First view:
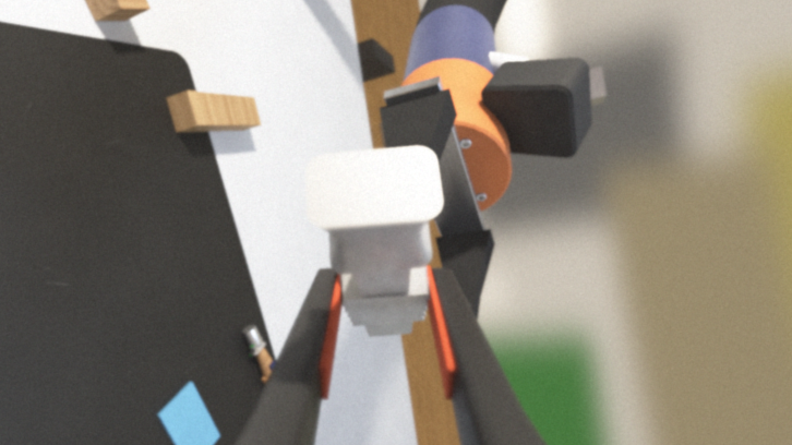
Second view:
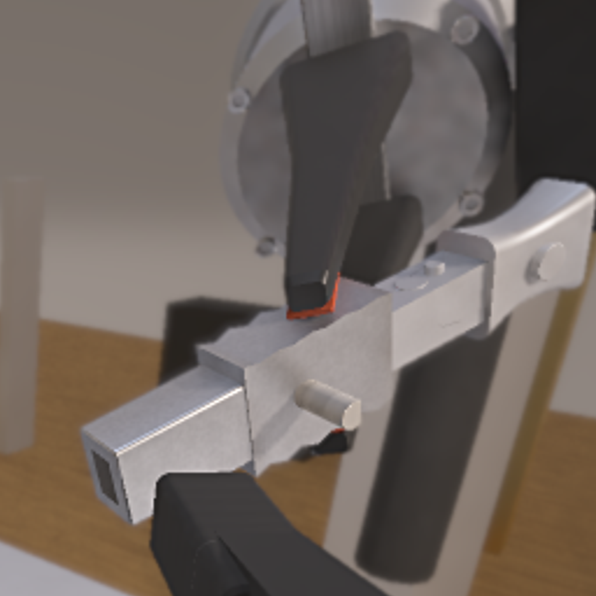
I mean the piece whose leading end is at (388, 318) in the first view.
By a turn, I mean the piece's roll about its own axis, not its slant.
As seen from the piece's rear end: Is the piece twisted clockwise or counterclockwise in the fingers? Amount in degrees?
Counterclockwise, 4 deg

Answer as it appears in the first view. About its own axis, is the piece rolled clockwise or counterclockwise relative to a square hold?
Counterclockwise
